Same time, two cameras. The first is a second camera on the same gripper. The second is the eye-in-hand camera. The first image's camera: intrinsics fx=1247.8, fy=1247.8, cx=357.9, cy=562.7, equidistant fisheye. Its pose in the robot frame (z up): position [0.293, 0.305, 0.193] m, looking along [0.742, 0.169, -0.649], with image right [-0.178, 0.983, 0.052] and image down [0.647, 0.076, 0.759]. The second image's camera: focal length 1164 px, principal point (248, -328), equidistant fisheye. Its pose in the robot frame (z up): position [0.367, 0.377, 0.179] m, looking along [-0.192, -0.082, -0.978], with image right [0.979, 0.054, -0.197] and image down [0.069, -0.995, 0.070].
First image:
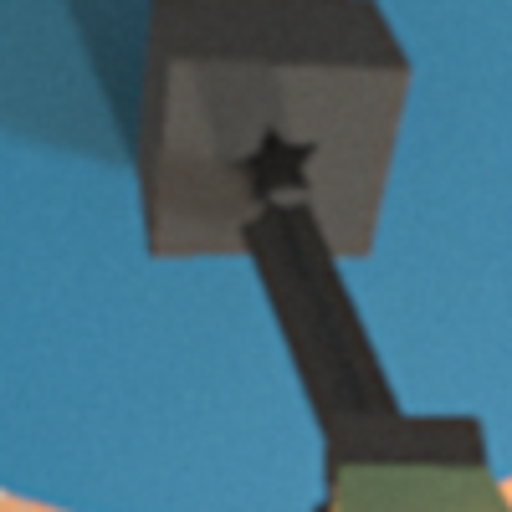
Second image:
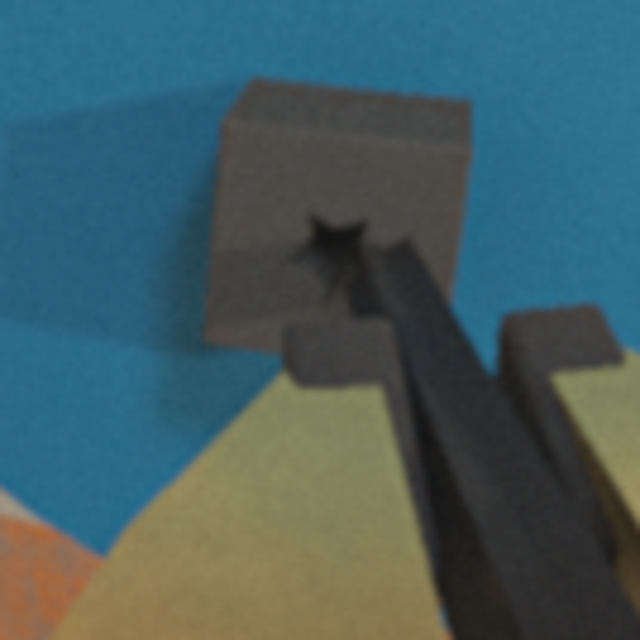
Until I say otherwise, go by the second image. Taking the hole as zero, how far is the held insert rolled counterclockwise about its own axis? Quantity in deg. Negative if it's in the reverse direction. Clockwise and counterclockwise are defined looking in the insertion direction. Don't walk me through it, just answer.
6
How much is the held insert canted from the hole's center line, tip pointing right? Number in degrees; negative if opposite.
-9
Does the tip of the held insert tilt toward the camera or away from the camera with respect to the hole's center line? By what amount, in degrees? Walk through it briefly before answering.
Tip at (383, 270)
50 mm back along its center line: (489, 504)
If it were straight, that would be at (307, 610)
The difference has a component of 125.7 px toward the camera
At about 13.98 px/mm, that's 125.7 / 13.98 = 9.0 mm
Its rear end leans asin(9.0 / 50) = 10° that way, so its tip points away from the camera
Answer: away, 10°
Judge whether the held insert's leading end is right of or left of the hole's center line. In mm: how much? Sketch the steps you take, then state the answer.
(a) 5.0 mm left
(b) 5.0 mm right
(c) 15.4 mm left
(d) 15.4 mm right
Tip at (383, 270), hole at (333, 254)
Gap along the axis ≈ 2.8 mm
Pushed straight in, it lands at (385, 258)
Its miss has a component of 52.1 px right
Scale that way ≈ 10.46 px/mm
Offset = 52.1 / 10.46 = 5.0 mm
Answer: b
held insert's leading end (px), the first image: (275, 221)
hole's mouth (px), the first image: (276, 165)
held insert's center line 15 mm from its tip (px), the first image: (321, 329)
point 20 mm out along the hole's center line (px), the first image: (312, 282)
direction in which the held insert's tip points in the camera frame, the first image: [-0.33, -0.84, 0.43]
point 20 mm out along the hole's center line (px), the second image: (303, 347)
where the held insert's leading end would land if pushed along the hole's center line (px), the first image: (271, 206)
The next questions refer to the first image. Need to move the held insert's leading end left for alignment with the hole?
no
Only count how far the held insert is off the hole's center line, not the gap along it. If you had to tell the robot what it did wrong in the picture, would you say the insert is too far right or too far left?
I'd say it's too far left.
